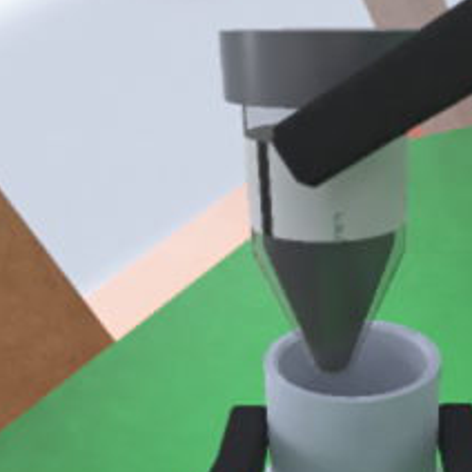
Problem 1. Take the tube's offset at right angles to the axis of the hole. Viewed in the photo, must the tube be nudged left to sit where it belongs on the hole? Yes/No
No

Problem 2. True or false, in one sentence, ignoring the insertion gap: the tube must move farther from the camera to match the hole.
True, it must move farther from the camera.

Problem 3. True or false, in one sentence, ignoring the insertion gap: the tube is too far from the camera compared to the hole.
False, it is not too far from the camera.

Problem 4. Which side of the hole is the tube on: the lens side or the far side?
the lens side
